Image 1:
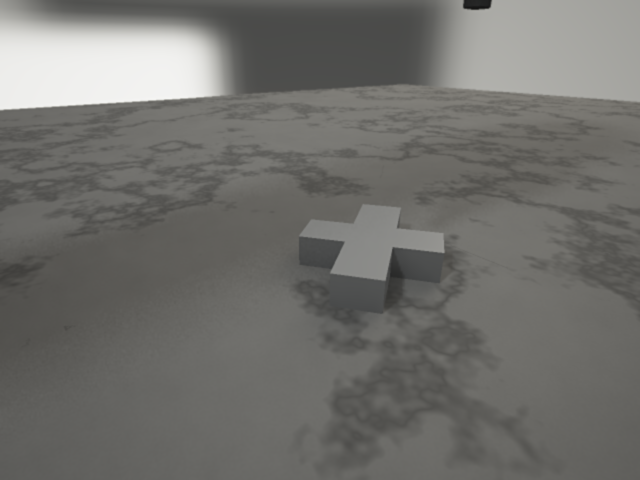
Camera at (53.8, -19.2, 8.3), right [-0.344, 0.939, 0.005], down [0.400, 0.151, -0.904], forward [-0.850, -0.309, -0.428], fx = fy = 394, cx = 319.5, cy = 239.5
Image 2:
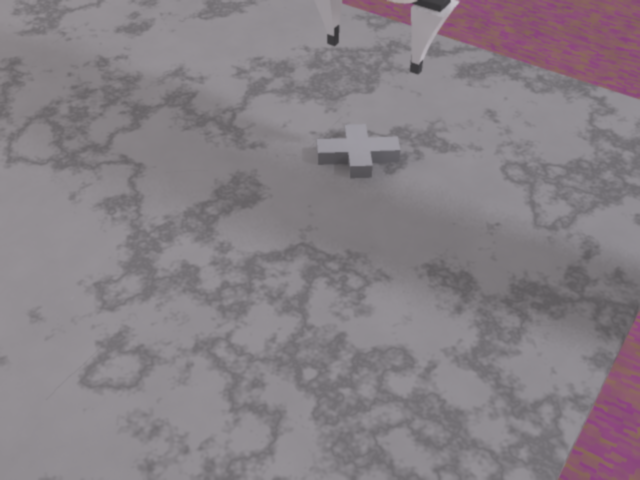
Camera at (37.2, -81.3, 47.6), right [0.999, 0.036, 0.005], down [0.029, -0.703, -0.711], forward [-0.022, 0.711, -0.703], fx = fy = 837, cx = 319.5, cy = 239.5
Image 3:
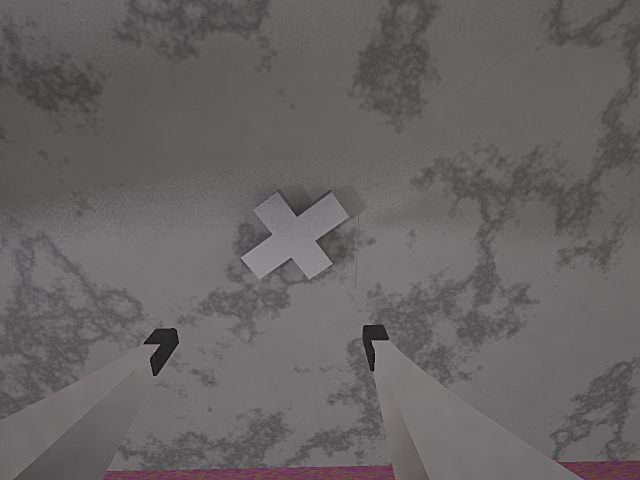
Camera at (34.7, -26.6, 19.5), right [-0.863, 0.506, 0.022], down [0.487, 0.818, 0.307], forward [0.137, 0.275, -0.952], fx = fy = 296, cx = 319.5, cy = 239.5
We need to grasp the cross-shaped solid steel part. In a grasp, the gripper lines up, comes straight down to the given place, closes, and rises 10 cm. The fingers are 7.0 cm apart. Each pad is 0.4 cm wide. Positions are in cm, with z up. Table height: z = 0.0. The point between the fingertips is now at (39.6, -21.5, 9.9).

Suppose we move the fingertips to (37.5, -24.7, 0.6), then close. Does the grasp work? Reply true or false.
false

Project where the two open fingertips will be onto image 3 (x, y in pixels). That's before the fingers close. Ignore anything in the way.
(236, 195) and (346, 194)
